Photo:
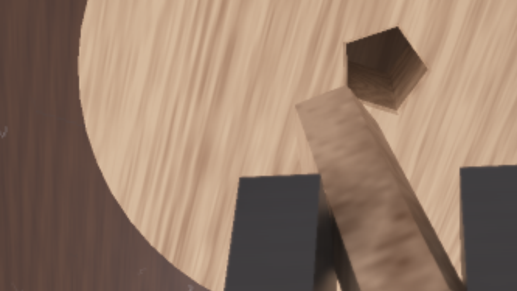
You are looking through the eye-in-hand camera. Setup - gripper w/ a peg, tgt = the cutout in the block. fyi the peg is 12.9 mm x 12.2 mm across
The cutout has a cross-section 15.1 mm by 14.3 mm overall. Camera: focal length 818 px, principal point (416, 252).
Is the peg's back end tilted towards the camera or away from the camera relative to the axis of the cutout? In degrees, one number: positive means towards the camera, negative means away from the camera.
-6
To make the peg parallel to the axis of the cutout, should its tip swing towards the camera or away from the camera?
away
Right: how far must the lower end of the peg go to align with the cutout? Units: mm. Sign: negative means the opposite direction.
9
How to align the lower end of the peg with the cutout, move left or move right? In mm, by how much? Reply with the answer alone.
9 mm right
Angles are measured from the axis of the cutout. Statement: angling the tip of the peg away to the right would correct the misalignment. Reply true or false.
true
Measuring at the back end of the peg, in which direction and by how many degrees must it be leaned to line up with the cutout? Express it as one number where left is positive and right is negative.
+9°
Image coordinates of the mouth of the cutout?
(383, 70)
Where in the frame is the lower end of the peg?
(332, 126)
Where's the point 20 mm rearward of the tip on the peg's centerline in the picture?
(361, 194)
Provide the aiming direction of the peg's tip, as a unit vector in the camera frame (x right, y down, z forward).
[-0.26, -0.55, 0.79]
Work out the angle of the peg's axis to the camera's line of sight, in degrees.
27
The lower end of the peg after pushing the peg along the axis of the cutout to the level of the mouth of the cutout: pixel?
(331, 75)
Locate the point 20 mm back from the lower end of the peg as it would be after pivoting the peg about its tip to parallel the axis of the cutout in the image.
(334, 182)
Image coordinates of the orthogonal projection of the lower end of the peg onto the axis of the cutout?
(394, 121)
